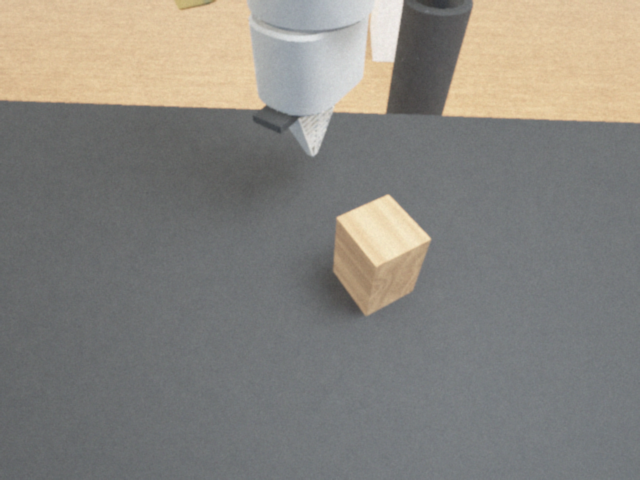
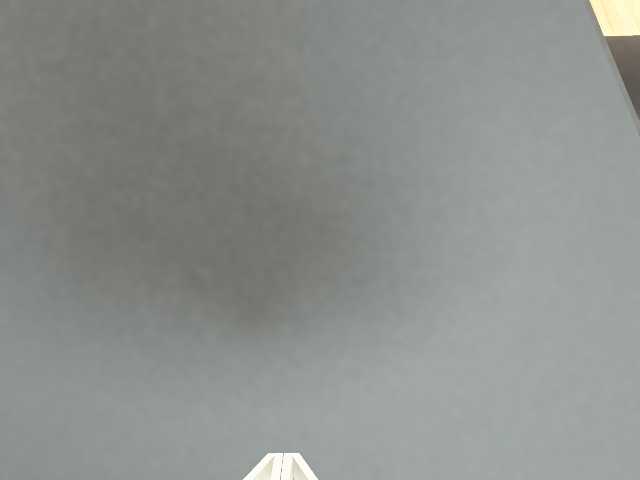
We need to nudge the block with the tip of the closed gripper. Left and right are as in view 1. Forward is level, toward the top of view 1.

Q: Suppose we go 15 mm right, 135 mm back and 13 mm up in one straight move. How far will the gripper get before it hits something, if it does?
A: About 93 mm
